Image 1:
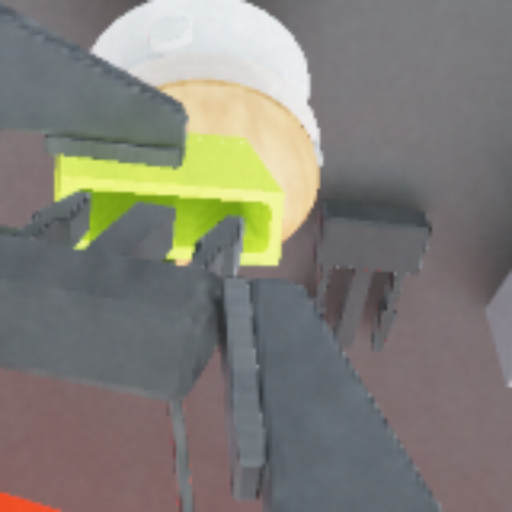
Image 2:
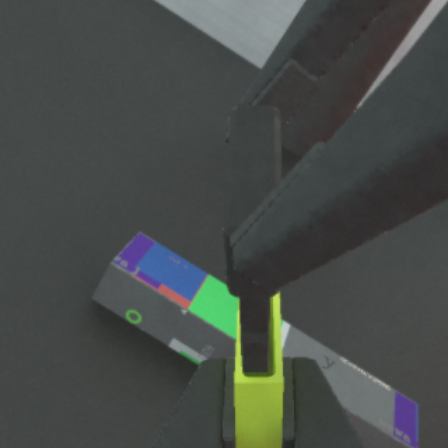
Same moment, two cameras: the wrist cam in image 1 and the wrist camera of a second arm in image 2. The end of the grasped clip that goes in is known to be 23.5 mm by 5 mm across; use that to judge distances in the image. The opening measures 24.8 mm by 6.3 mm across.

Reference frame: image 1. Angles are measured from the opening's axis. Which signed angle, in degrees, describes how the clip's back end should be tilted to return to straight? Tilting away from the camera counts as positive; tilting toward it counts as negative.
+7.2°
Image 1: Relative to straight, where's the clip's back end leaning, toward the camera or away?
It's leaning toward the camera.
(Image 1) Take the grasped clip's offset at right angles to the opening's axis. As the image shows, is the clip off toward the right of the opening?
No
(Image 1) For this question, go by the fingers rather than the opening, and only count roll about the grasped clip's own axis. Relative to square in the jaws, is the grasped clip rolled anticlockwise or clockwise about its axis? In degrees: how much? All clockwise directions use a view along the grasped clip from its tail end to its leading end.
clockwise, 4.5°
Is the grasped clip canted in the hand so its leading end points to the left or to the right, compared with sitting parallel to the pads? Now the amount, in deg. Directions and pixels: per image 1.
right, 16.7°
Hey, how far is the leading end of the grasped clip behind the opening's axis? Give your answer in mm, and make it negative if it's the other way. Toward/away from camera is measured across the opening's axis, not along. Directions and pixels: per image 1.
-1.3
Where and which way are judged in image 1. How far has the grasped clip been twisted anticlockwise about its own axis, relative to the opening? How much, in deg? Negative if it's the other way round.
-0.6
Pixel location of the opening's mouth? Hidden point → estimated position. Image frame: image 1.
(170, 221)
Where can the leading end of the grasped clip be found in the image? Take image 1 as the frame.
(156, 224)
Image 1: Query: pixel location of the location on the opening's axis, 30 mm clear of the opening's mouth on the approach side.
(195, 297)
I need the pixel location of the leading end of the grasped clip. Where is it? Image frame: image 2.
(256, 322)
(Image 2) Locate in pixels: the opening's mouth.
(258, 330)
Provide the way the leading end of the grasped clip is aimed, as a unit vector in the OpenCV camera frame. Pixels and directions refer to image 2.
[-0.02, 0.71, 0.71]
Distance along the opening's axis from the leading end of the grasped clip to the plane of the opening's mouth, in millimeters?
4.1 mm
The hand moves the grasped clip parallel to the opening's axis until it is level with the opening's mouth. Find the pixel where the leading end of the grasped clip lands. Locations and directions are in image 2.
(256, 337)
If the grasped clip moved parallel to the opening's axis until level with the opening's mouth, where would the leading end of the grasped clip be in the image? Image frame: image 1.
(153, 215)
